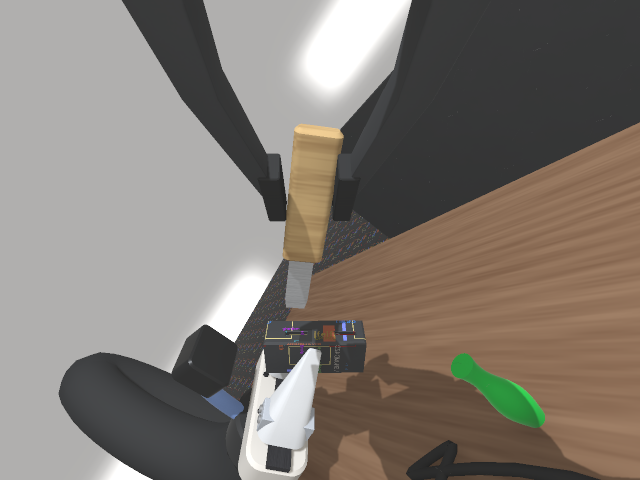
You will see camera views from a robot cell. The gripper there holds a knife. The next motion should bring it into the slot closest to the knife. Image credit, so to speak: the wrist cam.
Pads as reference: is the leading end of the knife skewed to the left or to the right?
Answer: Left
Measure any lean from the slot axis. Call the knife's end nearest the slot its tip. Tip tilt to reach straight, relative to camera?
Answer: 4° toward the camera.
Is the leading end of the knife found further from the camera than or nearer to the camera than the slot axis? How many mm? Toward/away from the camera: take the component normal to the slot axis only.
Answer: Nearer, 6 mm
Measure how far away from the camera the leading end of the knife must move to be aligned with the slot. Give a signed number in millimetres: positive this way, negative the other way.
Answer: 6
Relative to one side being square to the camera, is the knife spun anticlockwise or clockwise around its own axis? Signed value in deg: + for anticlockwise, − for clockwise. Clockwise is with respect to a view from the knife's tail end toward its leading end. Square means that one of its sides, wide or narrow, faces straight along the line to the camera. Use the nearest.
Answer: 4
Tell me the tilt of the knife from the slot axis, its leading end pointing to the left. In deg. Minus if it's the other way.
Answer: 7
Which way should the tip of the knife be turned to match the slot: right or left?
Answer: Right
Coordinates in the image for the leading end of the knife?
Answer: (295, 307)
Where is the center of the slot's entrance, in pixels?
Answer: (296, 333)
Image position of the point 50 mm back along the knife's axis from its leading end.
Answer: (303, 247)
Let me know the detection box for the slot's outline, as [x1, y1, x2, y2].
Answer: [285, 331, 307, 334]
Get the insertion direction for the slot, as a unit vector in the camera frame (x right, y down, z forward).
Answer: [-0.01, 0.86, 0.51]
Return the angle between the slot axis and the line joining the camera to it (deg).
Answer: 44 deg
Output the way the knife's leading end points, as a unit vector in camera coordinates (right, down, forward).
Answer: [-0.14, 0.82, 0.56]
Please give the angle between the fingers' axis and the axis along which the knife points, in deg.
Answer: 34 deg
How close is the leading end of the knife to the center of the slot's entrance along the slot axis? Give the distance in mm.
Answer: 30 mm
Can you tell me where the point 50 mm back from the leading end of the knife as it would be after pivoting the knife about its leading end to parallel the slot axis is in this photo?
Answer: (292, 243)
